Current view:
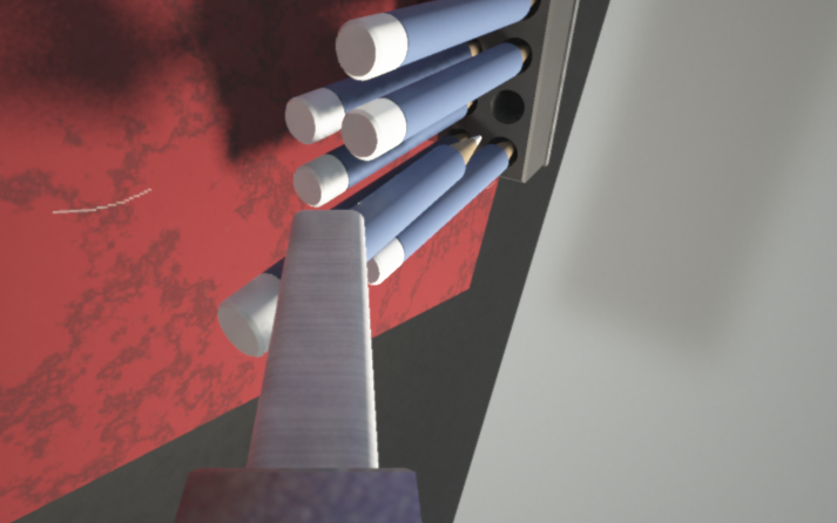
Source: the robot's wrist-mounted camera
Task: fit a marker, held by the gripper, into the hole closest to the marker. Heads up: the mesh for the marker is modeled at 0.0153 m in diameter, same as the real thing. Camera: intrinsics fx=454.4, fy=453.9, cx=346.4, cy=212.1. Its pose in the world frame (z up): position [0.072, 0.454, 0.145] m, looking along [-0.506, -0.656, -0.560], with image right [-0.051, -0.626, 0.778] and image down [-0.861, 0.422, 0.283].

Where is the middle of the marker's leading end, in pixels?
(479, 137)
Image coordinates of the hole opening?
(507, 107)
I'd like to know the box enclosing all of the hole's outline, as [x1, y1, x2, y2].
[490, 89, 524, 124]
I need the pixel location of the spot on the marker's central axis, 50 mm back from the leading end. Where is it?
(424, 181)
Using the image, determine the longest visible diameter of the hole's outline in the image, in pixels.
35 px
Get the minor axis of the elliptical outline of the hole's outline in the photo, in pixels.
34 px
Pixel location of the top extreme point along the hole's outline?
(510, 90)
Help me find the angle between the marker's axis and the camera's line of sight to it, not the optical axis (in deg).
29°
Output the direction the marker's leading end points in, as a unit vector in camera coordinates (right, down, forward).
[0.59, -0.43, 0.68]
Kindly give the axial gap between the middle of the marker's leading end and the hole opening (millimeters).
34.4 mm
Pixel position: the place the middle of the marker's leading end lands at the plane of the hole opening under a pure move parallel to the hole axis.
(510, 114)
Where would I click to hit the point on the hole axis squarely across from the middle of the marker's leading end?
(475, 128)
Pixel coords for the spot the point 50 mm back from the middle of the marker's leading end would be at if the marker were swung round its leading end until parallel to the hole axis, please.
(419, 180)
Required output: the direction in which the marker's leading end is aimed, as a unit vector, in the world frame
[0.00, -1.00, -0.04]
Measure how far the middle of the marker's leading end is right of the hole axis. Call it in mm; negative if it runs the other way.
2.3
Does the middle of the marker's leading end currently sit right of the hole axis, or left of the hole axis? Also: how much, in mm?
right, 2.3 mm
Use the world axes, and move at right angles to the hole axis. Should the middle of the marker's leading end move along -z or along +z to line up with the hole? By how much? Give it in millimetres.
-z, 2.1 mm
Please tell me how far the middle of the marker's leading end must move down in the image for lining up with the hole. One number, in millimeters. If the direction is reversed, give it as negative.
-3.3
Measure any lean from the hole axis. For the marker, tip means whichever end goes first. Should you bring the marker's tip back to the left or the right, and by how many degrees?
The right, 2°
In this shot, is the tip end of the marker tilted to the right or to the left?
It's tilted to the left.
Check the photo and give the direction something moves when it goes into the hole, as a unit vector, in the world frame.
[0.00, -1.00, 0.00]
